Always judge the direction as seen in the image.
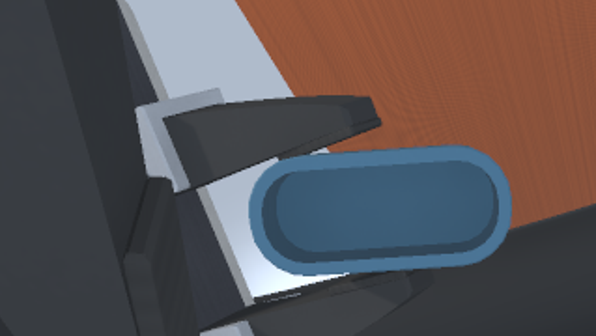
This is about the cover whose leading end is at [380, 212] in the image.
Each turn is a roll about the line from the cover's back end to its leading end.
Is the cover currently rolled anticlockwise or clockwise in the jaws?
clockwise
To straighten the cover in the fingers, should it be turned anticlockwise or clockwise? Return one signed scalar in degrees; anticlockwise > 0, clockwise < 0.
15
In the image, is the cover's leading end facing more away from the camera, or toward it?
toward
